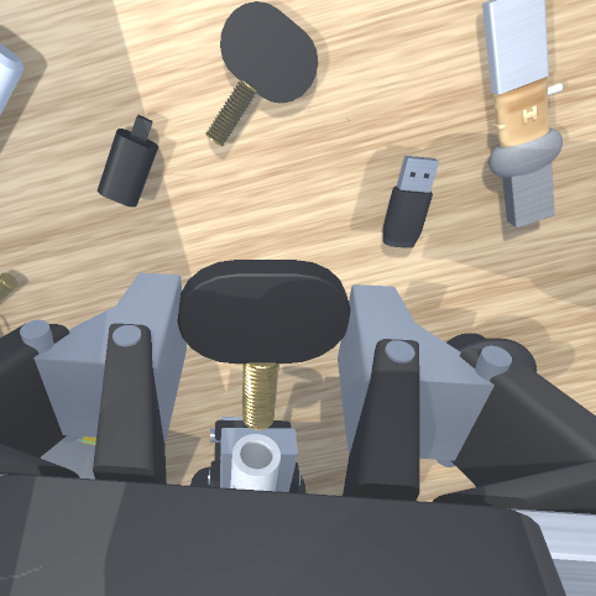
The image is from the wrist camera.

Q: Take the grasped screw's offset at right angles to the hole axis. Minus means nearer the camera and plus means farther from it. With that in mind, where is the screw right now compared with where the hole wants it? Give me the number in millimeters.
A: +3.2 mm
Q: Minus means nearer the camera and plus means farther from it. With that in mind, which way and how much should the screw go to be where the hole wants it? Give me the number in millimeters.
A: -3.2 mm
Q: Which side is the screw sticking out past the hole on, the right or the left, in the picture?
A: left
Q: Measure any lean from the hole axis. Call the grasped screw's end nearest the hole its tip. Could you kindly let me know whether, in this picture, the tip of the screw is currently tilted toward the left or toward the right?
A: The tip is tilted toward the right.
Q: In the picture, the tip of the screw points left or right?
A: right
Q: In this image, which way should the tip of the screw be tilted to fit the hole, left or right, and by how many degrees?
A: Left, 1.8 degrees
